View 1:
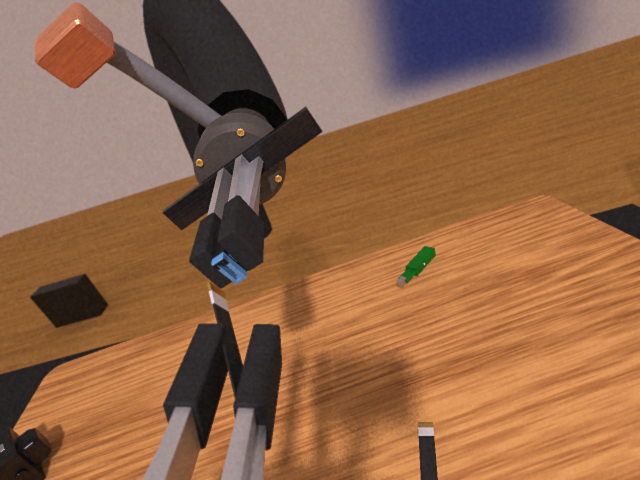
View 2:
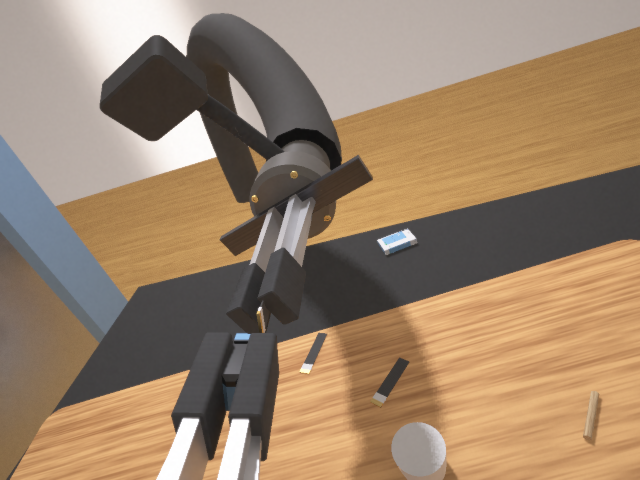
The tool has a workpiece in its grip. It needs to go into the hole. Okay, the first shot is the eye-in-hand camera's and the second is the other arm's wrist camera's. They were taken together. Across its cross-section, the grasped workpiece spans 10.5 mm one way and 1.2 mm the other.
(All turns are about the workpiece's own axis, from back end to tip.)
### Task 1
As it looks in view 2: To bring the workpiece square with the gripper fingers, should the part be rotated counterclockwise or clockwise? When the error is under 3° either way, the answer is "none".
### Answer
Counterclockwise
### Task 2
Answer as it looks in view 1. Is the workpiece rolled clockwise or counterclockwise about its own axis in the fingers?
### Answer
Counterclockwise
